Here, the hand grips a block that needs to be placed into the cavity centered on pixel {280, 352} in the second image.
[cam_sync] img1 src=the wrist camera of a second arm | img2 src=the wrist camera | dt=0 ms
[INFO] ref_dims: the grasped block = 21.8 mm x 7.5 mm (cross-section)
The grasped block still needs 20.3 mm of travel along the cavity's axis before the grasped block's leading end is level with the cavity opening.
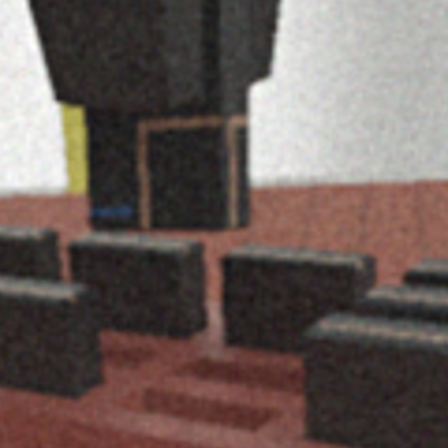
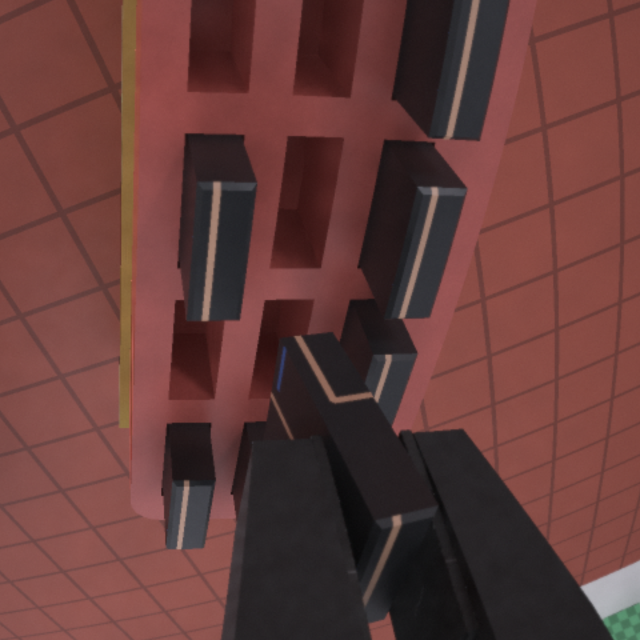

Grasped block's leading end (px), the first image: (169, 231)
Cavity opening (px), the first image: (250, 375)
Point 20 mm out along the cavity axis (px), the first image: (245, 233)
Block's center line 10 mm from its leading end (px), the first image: (166, 153)
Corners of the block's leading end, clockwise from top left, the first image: (96, 232), (121, 229), (244, 229), (221, 232)
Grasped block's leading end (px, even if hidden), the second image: (293, 393)
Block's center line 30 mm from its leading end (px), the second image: (376, 563)
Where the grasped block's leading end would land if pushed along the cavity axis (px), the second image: (270, 304)
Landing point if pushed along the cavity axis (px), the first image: (177, 373)
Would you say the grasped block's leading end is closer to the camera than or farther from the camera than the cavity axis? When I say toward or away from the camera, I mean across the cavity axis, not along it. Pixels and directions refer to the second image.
Closer
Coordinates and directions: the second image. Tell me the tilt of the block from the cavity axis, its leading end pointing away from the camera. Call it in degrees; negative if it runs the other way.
+1
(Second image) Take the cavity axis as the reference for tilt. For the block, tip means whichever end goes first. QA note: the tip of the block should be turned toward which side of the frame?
Right
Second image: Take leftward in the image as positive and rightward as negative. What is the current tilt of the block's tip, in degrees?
9°
